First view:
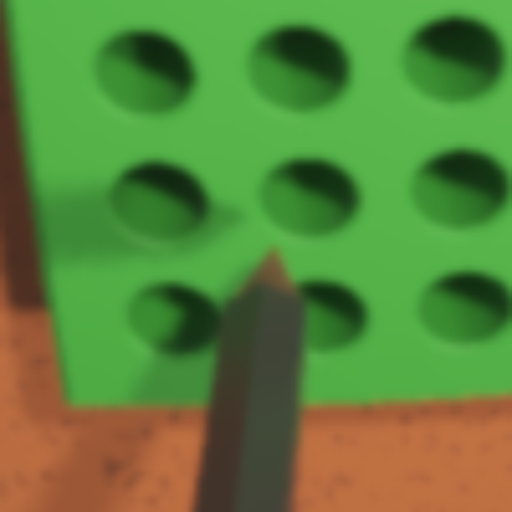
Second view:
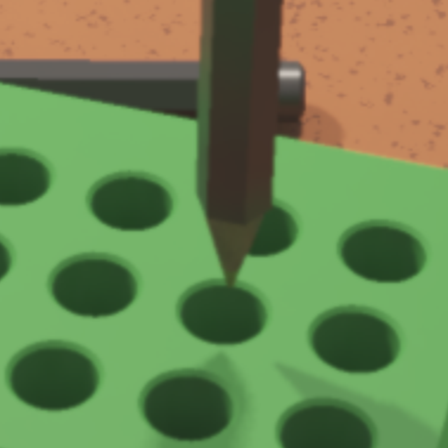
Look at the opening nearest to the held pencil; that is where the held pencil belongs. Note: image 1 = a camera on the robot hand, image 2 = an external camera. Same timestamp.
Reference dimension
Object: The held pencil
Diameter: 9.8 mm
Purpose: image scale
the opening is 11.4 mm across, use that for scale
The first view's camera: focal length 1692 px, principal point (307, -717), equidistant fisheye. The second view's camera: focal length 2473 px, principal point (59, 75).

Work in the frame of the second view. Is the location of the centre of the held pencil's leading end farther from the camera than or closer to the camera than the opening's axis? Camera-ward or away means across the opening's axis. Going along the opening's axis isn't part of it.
closer
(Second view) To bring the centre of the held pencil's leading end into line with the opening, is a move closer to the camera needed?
no
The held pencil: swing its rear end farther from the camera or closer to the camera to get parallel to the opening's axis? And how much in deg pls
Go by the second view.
0°
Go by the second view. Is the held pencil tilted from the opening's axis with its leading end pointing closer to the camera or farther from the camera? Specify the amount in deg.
0°
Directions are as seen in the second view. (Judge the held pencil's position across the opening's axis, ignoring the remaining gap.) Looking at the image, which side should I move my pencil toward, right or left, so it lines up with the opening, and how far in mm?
Left, 0.6 mm
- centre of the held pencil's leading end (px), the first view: (273, 249)
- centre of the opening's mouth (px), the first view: (308, 201)
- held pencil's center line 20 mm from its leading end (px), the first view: (262, 348)
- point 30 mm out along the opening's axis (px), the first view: (297, 345)
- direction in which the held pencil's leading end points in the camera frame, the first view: [0.04, 0.01, 1.00]
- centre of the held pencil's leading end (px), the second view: (230, 284)
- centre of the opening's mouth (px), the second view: (223, 311)
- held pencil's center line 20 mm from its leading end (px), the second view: (235, 165)
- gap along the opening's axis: 8.5 mm
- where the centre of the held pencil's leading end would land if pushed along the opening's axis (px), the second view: (227, 332)
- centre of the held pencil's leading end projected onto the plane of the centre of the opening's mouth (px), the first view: (278, 212)
